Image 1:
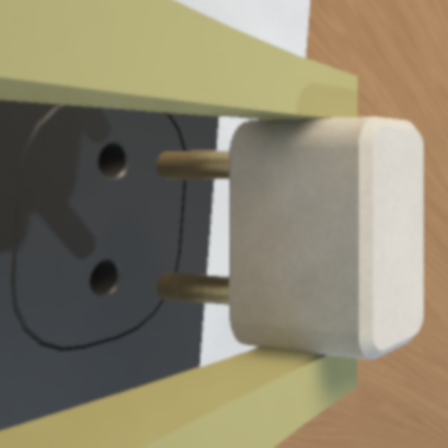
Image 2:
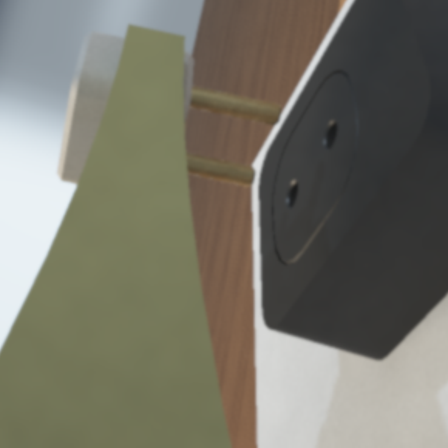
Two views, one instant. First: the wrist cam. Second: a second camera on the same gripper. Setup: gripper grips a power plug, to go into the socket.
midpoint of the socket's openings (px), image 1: [110, 219]
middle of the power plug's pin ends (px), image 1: [164, 225]
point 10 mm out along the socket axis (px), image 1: [158, 227]
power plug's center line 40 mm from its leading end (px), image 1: [388, 234]
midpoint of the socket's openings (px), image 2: [310, 165]
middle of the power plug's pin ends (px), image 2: [265, 147]
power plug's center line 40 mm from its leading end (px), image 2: [78, 107]
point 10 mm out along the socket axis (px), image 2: [265, 151]
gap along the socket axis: 9.8 mm
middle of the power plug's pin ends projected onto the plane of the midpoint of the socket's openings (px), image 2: [309, 160]
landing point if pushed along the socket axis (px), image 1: [117, 217]
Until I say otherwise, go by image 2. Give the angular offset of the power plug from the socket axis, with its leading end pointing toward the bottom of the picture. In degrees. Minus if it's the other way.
-4.9
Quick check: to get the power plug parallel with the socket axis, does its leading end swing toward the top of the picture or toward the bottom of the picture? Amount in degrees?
down, 4.9 degrees
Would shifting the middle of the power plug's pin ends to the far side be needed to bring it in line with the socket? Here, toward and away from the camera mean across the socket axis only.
no
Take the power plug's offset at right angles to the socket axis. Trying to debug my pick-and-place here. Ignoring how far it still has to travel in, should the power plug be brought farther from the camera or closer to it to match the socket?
Closer
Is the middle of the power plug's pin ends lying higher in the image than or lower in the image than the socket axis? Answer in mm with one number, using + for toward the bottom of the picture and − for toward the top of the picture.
-0.9
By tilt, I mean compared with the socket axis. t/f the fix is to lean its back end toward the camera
true
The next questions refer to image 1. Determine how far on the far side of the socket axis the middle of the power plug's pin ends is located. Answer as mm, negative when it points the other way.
+1.5
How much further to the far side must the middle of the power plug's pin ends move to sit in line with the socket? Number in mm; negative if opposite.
-1.5
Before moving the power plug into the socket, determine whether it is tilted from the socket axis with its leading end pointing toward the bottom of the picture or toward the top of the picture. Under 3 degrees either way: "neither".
down
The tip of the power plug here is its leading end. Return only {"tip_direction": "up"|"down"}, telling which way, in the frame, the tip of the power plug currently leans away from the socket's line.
{"tip_direction": "down"}
